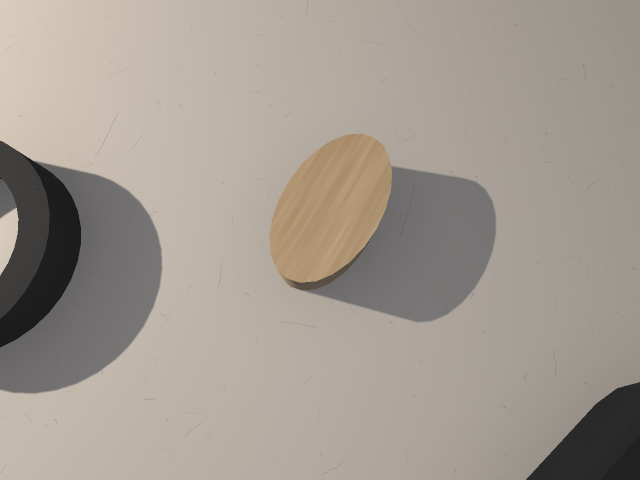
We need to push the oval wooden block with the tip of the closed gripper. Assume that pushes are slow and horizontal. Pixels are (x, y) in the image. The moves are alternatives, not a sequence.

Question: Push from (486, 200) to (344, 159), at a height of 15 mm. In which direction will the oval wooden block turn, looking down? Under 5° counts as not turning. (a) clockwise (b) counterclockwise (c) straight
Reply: b

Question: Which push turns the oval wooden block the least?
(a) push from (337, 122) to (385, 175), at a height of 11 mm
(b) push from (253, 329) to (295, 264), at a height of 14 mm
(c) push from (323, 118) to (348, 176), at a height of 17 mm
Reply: (b)
